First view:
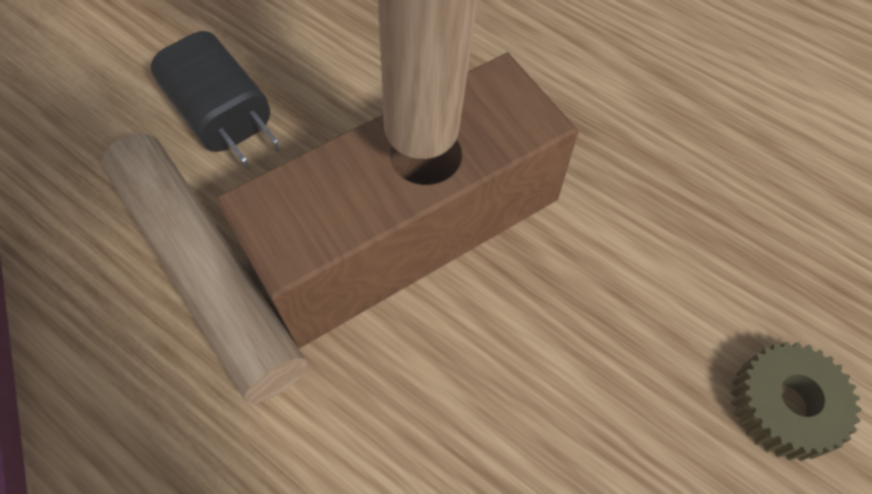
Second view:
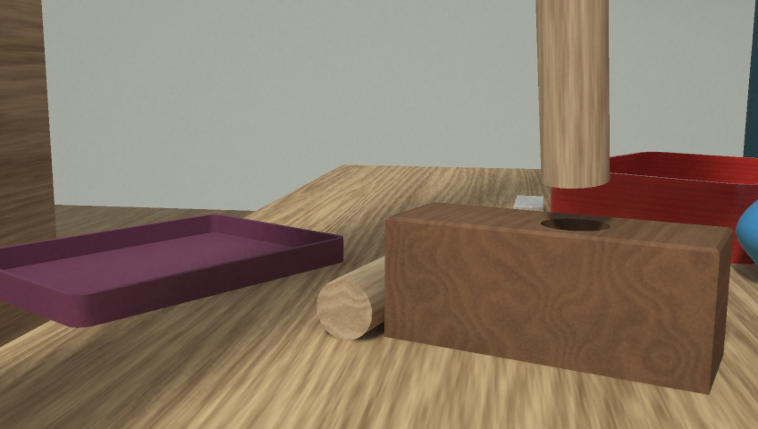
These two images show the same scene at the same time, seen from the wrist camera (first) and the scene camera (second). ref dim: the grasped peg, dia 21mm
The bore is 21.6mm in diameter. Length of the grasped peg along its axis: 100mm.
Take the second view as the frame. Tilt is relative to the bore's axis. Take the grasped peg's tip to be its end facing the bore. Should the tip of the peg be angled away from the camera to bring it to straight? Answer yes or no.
no

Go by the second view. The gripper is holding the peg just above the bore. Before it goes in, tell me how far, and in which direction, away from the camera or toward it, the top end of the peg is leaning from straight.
7 degrees, toward the camera

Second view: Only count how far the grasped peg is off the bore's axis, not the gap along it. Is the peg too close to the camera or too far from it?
Too far

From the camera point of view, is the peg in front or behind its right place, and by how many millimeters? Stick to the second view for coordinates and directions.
Behind, 1 mm

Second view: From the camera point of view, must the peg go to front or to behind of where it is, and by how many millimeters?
To front, 1 mm

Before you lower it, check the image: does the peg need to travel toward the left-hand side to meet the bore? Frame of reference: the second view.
No

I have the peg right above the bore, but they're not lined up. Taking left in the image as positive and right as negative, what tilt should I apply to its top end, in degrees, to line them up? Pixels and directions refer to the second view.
-4°
